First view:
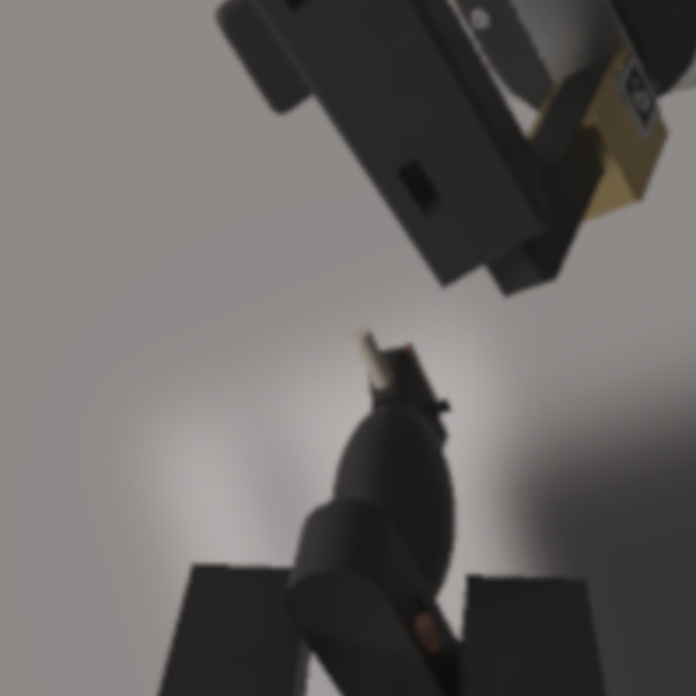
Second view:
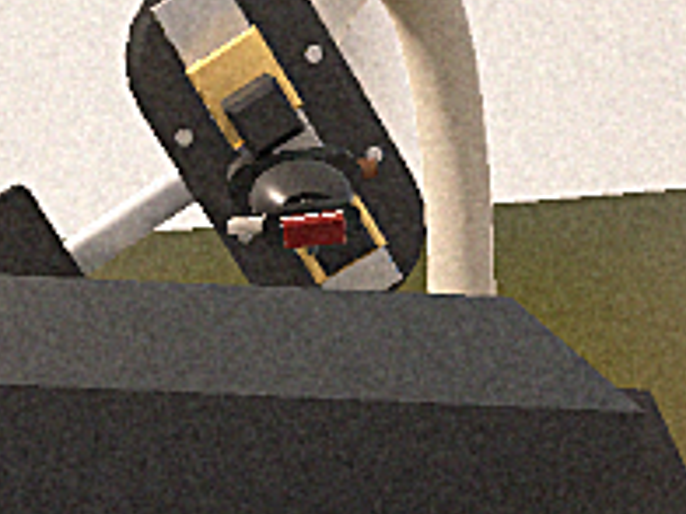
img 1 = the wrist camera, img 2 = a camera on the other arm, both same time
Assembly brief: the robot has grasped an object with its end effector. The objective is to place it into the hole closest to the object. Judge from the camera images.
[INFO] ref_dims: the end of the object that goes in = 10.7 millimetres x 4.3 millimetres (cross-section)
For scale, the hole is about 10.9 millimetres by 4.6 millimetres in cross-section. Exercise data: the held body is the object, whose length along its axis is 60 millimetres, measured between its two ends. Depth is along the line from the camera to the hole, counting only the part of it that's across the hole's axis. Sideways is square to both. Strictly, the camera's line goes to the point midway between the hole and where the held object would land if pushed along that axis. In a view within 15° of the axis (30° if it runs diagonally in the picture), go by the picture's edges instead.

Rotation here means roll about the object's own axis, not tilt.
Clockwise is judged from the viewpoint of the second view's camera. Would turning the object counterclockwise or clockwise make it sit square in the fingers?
Counterclockwise
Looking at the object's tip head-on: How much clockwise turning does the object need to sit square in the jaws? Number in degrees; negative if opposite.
-26
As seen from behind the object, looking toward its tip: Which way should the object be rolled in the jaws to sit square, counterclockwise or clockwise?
Clockwise
